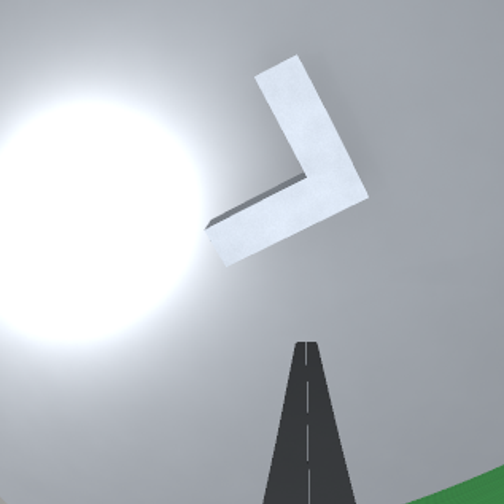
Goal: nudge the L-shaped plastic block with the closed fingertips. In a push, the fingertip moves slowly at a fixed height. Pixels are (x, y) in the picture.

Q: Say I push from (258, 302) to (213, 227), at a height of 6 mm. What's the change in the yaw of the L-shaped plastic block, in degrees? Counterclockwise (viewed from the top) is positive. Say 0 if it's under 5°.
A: -19
